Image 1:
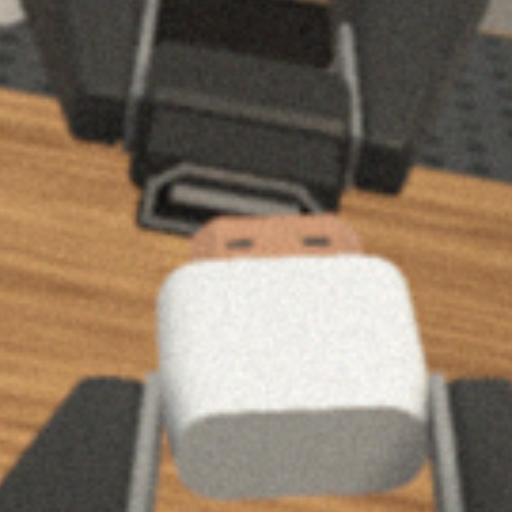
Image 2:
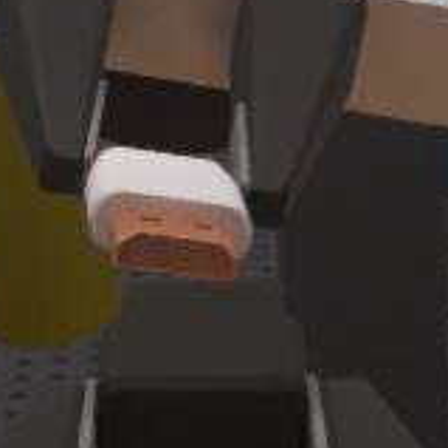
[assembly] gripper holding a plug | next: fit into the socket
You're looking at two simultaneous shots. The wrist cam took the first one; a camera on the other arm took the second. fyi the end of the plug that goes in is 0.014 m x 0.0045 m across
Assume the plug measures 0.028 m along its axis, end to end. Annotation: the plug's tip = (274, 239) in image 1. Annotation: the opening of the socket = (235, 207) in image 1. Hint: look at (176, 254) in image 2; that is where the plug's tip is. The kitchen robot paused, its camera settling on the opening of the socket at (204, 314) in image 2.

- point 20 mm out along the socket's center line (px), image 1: (225, 317)
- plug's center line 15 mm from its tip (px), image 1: (287, 344)
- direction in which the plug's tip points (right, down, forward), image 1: [-0.07, -0.28, 0.96]
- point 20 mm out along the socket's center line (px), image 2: (206, 237)
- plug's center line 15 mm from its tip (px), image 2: (167, 212)
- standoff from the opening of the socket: 0.0099 m
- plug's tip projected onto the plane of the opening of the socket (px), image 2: (174, 293)
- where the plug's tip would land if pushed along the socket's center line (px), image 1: (276, 189)

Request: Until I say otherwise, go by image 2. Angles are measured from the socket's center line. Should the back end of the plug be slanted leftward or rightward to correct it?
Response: It should be slanted rightward.

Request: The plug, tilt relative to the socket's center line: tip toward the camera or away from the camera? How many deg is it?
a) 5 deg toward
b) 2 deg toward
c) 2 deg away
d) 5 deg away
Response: a

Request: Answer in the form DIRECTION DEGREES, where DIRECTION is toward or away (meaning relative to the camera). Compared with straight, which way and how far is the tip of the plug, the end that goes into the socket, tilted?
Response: toward 5

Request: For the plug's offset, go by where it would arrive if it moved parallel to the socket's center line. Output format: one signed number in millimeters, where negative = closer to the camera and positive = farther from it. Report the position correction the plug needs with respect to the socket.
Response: 2.1

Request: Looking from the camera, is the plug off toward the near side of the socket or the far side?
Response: Near side

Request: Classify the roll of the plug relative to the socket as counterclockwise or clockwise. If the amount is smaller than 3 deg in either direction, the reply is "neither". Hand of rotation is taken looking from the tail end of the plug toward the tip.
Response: counterclockwise

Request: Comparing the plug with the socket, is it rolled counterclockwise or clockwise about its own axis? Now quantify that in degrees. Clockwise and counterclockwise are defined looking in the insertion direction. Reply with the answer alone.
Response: 11 deg counterclockwise
